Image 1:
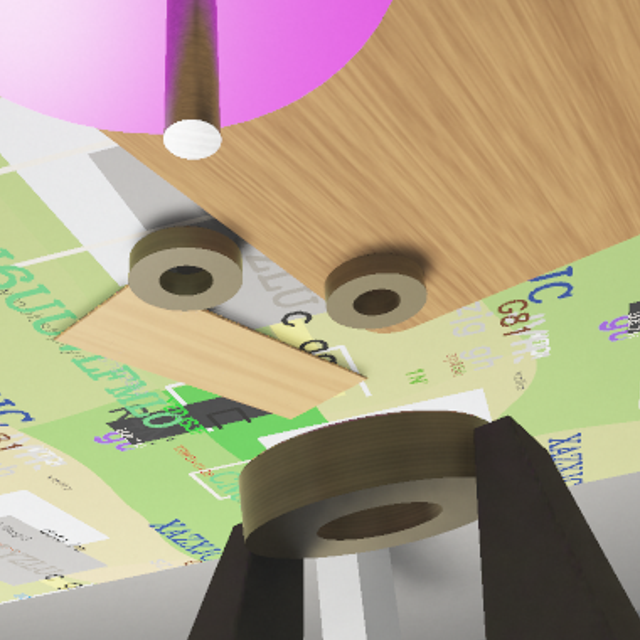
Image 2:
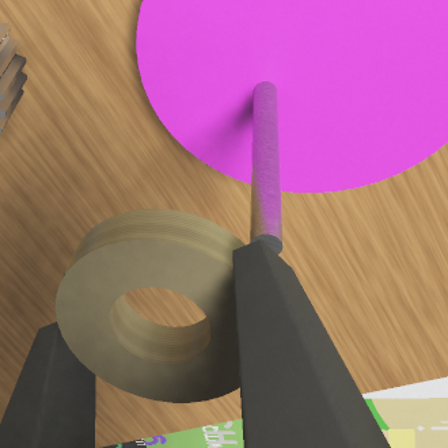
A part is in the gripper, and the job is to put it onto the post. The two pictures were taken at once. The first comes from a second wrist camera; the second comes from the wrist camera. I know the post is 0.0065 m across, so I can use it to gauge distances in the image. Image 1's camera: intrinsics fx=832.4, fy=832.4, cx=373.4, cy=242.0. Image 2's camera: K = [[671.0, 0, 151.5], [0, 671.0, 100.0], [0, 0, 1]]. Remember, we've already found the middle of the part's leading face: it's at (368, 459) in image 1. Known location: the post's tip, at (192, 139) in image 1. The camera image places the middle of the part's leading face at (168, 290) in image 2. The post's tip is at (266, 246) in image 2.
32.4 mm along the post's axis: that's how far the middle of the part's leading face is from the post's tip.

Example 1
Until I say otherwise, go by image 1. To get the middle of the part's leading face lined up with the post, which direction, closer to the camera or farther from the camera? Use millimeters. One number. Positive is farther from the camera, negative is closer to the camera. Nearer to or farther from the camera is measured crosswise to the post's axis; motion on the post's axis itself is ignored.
-19.9
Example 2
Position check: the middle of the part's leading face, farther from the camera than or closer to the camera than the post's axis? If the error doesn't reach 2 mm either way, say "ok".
farther
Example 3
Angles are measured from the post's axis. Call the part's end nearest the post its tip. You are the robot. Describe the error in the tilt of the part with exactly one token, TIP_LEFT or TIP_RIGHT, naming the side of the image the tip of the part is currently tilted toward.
TIP_LEFT
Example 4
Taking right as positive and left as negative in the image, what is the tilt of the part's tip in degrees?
-3°
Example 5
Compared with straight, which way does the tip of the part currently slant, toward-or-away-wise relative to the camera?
Toward the camera
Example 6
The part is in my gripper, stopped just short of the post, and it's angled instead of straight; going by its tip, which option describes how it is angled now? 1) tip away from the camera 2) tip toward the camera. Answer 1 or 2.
2
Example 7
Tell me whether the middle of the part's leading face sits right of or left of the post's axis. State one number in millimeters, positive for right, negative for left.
+17.1
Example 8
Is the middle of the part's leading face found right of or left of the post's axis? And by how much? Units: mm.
17.1 mm right
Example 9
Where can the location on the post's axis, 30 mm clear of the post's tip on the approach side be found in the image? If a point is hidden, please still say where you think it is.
(193, 371)
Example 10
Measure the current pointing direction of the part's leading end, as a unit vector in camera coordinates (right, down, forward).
[-0.18, -0.84, 0.51]
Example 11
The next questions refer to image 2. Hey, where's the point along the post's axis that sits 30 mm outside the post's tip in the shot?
(266, 378)
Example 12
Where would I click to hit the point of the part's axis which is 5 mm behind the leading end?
(162, 315)
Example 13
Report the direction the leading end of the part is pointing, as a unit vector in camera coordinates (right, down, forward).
[0.19, -0.45, 0.87]
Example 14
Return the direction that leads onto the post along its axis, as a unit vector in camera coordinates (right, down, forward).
[0.14, -0.53, 0.84]
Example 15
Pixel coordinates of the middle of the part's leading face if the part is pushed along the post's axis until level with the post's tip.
(188, 156)
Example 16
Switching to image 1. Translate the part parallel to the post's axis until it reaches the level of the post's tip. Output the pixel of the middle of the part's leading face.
(338, 233)
